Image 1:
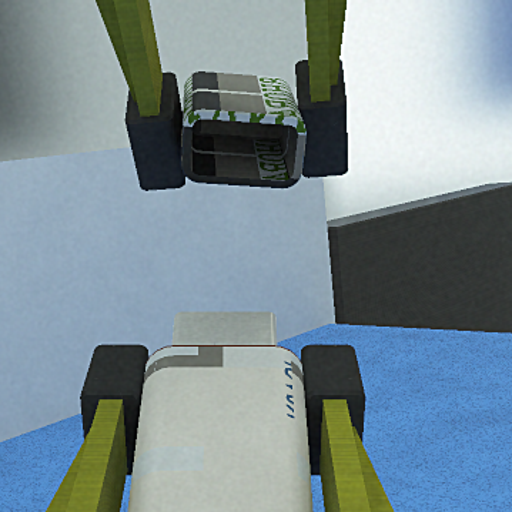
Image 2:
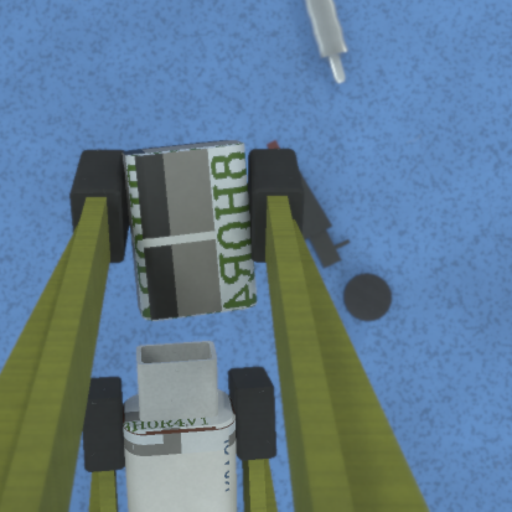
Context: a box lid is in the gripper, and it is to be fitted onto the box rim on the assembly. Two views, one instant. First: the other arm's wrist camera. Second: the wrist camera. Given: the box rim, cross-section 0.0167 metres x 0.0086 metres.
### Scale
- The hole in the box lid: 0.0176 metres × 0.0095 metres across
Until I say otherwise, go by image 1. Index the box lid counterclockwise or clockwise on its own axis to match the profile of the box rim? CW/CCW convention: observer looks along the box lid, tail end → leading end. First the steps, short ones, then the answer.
Across its leading end, its midline runs from (182, 146) to (304, 154)
Matched to the box rim, that would run from (182, 151) to (304, 149)
So it's rolled about 5° counterclockwise
Final answer: clockwise
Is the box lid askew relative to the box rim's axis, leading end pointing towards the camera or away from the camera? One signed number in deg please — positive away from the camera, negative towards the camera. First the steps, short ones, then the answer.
Leading end at (243, 150)
20 mm back along its center line: (238, 118)
If it were straight, that would be at (243, 102)
The difference has a component of 16.3 px away from the camera
At about 5.19 px/mm, that's 16.3 / 5.19 = 3.1 mm
Its tail end leans asin(3.1 / 20) = 9° that way, so its leading end points towards the camera
Final answer: -9
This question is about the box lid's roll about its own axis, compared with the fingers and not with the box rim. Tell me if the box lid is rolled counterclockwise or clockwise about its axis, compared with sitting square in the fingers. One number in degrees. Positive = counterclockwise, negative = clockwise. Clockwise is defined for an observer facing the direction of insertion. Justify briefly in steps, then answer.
Across its leading end, its midline runs from (182, 146) to (304, 154)
Square in the fingers, that would run from (182, 156) to (304, 143)
So it's rolled about 10° counterclockwise
Final answer: +10
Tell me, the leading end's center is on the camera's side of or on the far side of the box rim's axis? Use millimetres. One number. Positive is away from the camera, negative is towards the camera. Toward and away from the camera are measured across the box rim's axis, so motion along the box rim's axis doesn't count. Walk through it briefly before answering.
Image 1: leading end at (243, 150), box rim at (225, 333)
Image 2: leading end at (197, 305), box rim at (176, 352)
Let g be the gap along the axis, d the offset away from image 1's camera, and s the offset to the right in image 1
s ≈ 2.6 mm
In image 1 it looks 30.6 mm out along the axis: 0.59 g - 0.81 d + 0.01 s = 30.6
In image 2 it looks 8.0 mm out along the axis: 0.88 g + 0.47 d + 0.03 s = 8.0
Solving: g = 21.0 mm, d = -22.5 mm
Final answer: -22.5
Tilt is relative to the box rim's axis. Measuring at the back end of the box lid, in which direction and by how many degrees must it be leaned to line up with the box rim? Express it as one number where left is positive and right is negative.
-3°
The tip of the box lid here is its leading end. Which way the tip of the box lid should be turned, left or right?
It should be turned to the left.
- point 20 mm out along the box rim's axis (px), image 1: (227, 268)
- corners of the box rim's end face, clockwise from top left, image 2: (135, 345), (213, 340), (217, 359), (136, 365)
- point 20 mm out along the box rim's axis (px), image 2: (172, 264)
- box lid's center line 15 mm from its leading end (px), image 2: (189, 223)
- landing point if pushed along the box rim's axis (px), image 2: (200, 409)
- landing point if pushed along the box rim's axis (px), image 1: (243, 211)
